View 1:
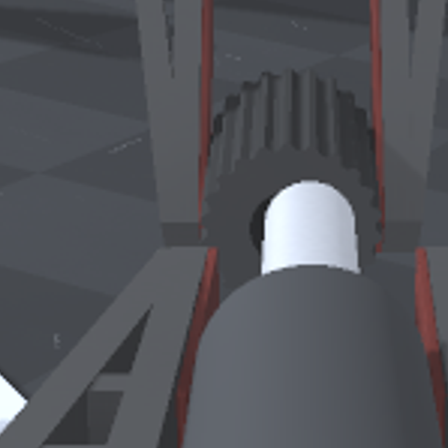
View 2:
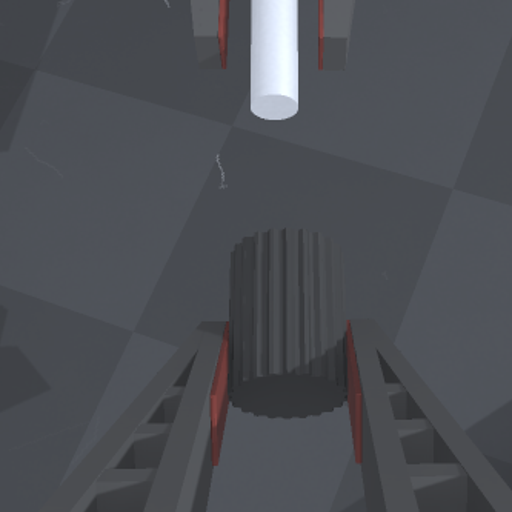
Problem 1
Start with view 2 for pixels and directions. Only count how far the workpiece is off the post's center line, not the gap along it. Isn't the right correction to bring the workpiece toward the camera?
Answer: Yes
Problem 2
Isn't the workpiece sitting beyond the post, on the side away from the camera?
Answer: Yes
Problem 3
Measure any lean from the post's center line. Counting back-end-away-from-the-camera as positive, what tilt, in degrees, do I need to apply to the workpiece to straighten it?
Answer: 6 degrees
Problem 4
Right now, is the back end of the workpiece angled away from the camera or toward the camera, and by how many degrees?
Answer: Toward the camera, 6 degrees
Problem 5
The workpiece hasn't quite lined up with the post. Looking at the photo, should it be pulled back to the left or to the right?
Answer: It should be pulled back to the left.
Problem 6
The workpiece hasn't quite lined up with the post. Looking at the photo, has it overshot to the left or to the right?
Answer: It has overshot to the right.
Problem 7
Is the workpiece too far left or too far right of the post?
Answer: right
